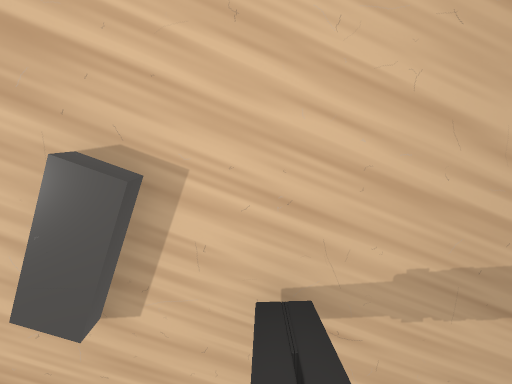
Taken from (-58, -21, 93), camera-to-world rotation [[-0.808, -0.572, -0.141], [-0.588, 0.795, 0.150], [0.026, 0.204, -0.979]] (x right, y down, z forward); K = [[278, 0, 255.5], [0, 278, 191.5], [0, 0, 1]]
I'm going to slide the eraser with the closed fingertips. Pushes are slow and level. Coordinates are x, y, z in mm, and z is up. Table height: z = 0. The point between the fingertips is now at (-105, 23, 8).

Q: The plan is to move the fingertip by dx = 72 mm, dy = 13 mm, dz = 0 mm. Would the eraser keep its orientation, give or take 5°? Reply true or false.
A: false

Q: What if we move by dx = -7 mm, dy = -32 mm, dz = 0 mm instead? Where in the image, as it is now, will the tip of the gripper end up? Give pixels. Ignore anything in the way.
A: (357, 259)

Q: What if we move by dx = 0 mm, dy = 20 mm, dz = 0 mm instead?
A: (249, 359)

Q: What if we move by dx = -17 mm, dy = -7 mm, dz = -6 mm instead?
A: (329, 315)
